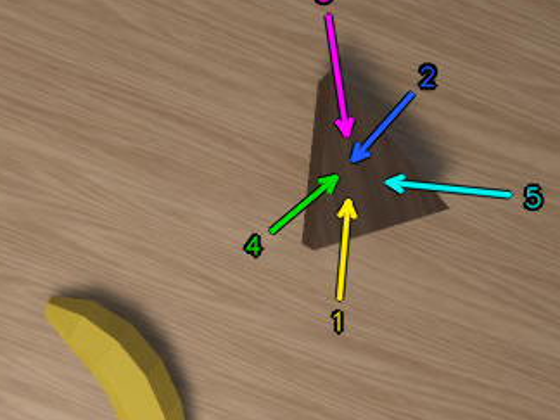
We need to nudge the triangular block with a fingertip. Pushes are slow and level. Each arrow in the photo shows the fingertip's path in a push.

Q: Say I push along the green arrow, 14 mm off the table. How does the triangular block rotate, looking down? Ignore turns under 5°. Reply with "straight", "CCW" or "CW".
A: straight
